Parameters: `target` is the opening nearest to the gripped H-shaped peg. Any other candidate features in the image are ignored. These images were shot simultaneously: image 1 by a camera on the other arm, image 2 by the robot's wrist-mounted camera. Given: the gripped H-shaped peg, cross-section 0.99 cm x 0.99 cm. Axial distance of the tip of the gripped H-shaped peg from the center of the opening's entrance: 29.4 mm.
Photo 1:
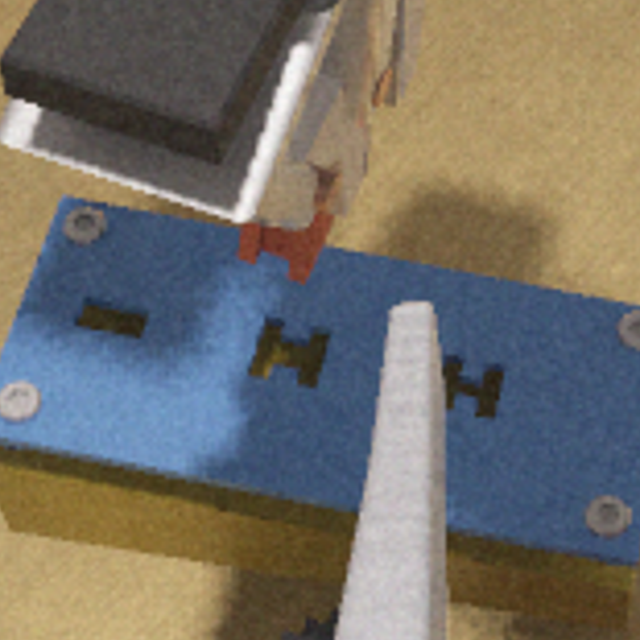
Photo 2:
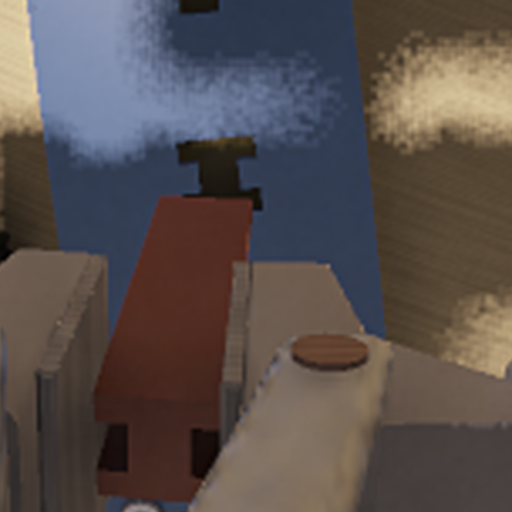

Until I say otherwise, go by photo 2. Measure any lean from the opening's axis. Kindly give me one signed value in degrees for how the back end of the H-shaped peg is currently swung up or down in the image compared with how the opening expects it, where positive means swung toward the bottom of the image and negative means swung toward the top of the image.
+8°
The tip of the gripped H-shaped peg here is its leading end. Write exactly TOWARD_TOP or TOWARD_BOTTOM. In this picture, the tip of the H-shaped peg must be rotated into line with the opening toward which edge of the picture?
TOWARD_BOTTOM
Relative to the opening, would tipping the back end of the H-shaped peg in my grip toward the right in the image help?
Yes
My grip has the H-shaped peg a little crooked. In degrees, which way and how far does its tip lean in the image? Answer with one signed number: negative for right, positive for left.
-2°
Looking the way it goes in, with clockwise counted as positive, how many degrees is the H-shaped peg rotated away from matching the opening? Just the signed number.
+8
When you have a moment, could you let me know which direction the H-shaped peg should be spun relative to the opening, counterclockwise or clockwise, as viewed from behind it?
Counterclockwise
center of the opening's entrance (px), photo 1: (290, 351)
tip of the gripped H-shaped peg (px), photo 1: (284, 242)
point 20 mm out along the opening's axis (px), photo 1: (286, 280)
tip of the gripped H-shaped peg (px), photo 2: (205, 239)
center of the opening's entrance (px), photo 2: (219, 176)
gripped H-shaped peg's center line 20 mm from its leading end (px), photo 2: (186, 326)
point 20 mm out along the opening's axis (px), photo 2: (210, 216)
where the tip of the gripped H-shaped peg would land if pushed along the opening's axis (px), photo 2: (219, 176)
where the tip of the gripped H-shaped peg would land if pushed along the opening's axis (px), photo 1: (290, 351)
